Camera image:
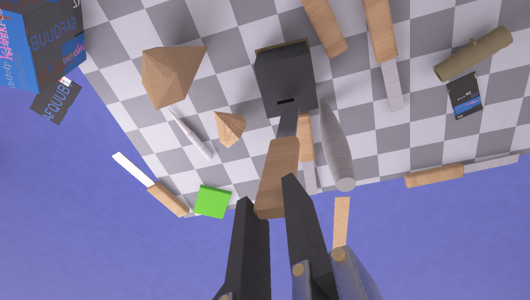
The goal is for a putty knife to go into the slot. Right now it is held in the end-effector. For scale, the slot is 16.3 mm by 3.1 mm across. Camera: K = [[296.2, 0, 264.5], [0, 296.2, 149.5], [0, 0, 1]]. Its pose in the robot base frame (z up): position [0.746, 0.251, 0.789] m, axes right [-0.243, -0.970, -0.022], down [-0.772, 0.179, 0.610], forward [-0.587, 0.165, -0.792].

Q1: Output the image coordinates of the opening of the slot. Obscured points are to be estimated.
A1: (285, 101)
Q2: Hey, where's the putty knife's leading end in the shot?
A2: (291, 105)
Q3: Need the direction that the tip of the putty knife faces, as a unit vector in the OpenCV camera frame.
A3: [0.15, -0.54, 0.83]
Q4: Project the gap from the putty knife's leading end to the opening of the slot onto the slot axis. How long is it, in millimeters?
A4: Can't tell exactly from this far: about 3 to 33 mm. A closer look would settle it.
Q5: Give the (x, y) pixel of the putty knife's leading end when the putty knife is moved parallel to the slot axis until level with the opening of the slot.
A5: (291, 100)
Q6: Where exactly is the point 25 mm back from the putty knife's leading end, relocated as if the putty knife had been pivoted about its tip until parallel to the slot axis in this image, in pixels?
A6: (292, 116)
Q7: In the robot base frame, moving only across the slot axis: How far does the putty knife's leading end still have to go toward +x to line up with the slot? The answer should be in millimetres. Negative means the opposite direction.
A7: 0.4
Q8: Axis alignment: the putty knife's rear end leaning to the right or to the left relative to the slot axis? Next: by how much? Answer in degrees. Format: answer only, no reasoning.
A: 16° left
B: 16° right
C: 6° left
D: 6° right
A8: C
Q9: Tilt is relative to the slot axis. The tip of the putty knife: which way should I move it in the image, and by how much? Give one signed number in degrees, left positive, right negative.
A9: 6°
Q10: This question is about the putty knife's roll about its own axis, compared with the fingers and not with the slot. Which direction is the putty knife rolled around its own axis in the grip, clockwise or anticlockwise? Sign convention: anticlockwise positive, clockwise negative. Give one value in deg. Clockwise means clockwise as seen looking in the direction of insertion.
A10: -18
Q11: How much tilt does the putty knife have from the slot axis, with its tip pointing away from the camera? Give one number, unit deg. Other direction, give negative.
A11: -1
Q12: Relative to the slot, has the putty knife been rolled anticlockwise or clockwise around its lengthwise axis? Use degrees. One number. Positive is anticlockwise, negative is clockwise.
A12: 1
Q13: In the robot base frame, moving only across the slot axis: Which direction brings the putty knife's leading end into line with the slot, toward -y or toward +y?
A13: +y
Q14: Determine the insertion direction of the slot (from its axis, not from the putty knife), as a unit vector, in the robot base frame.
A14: [-0.11, 0.00, -0.99]
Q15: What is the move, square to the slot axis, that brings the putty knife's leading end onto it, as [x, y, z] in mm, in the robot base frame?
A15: [0.4, 5.4, 0.0]
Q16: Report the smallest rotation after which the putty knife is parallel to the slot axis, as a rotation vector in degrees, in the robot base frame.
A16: [6, 0, -1]
